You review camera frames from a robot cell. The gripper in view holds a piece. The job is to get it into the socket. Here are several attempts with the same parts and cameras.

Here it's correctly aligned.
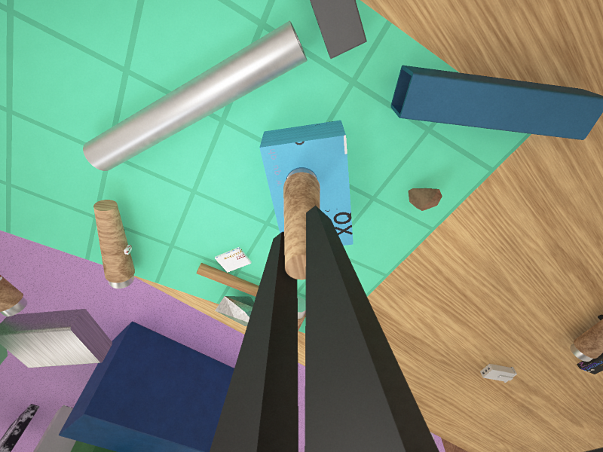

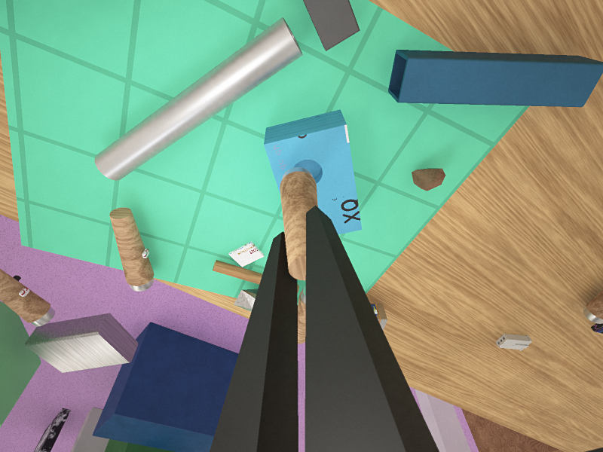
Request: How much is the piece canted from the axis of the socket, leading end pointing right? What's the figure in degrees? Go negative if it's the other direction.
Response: -1

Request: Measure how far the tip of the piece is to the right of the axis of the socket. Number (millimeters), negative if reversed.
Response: -5

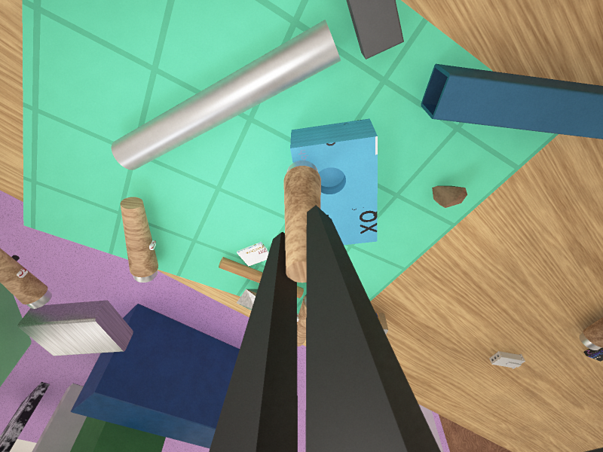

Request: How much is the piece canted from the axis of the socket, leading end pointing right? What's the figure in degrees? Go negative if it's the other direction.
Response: 0

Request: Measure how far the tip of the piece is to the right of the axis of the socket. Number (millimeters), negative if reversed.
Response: -14

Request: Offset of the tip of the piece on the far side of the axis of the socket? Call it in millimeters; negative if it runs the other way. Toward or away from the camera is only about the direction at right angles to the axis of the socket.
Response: -7

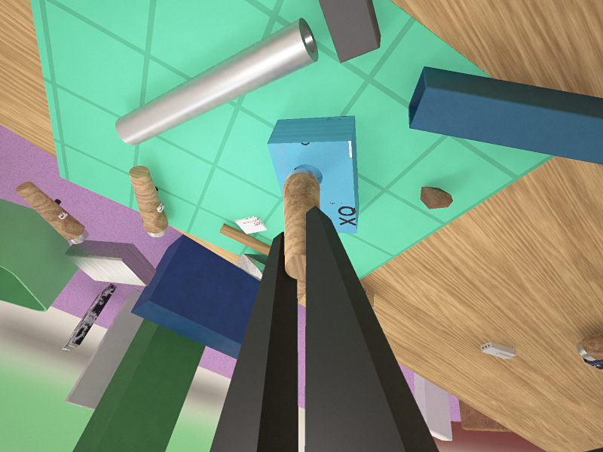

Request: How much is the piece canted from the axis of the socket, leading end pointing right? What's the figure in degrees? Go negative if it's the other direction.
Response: -8

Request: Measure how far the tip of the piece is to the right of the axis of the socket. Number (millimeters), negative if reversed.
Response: -2

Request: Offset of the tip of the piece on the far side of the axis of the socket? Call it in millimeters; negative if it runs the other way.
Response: -2
